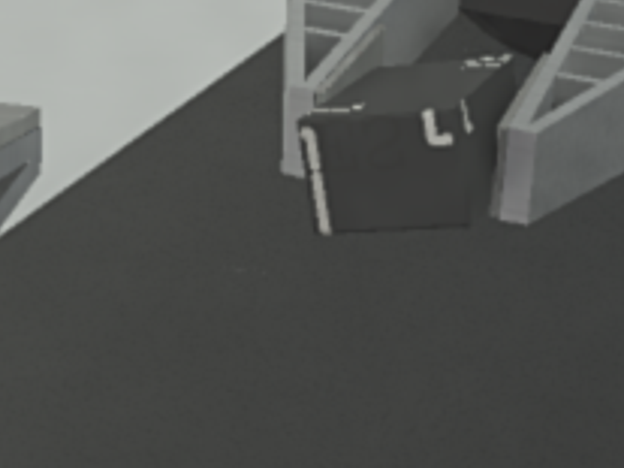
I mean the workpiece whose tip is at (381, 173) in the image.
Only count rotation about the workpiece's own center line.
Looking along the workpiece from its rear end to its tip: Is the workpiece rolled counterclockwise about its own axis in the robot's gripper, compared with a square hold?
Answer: no
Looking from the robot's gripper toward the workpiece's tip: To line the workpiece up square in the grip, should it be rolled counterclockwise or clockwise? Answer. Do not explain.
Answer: counterclockwise
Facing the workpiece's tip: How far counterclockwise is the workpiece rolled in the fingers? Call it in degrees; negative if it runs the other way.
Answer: 16
